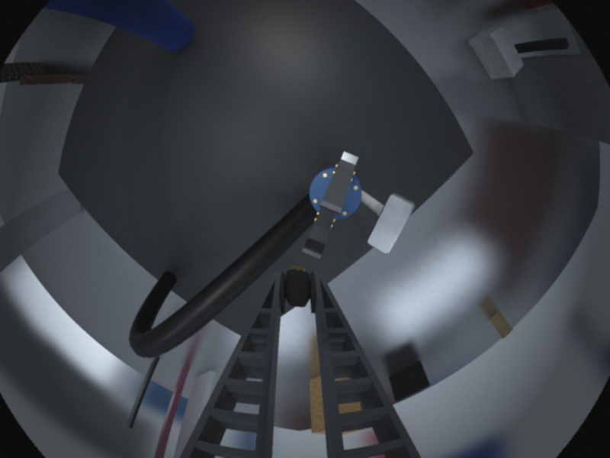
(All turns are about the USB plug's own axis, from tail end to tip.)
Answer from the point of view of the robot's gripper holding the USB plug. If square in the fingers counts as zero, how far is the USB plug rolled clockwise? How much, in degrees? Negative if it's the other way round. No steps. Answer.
10

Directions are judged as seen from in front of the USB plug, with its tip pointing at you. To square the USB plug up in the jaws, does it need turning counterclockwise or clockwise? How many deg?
clockwise, 10 degrees

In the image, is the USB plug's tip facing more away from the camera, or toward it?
away
